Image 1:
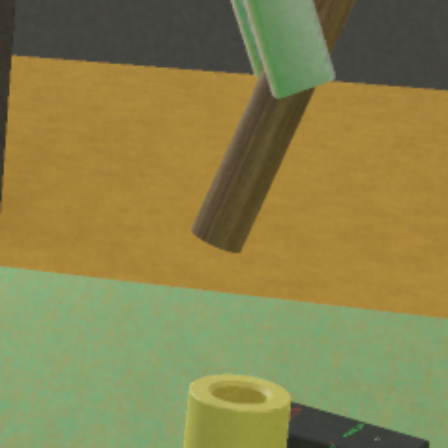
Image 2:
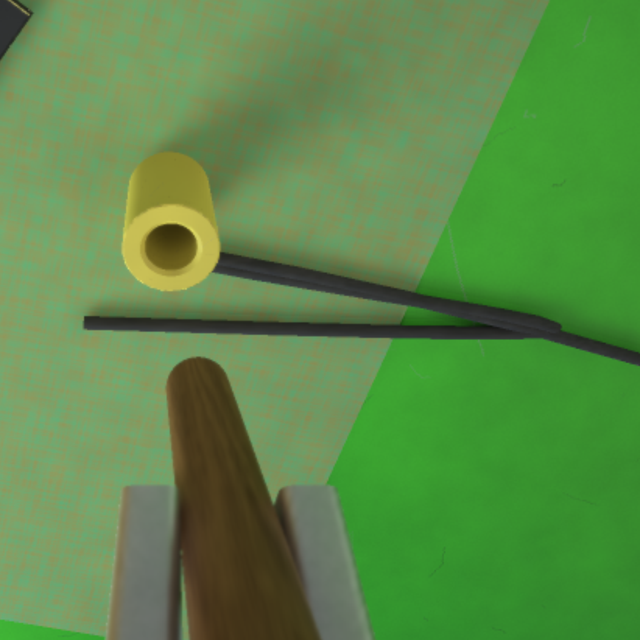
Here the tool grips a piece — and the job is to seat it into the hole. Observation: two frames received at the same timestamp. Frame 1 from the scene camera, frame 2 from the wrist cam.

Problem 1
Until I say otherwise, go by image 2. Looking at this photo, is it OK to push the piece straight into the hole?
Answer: Not yet. Tilt the piece's rear end 3° to the left and 18° further from the camera, pivoting on its tip. Move the piece 0.5 cm to the left and 1.2 cm nearer to the camera. Then slide it straight in.
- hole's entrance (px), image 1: (240, 392)
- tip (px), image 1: (215, 240)
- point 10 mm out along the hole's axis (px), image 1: (243, 357)
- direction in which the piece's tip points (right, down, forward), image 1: [-0.39, 0.90, 0.18]
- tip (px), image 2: (197, 388)
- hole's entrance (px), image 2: (171, 249)
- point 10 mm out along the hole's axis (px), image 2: (171, 266)
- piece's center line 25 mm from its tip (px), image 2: (209, 439)
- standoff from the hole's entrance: 4.4 cm
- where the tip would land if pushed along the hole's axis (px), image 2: (189, 285)
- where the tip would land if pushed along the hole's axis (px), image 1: (200, 397)
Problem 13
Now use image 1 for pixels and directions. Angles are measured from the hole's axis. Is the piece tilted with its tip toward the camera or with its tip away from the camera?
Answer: It's tilted 3° with its tip toward the camera.
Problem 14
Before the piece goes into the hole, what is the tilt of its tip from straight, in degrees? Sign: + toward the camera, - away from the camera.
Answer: +3°
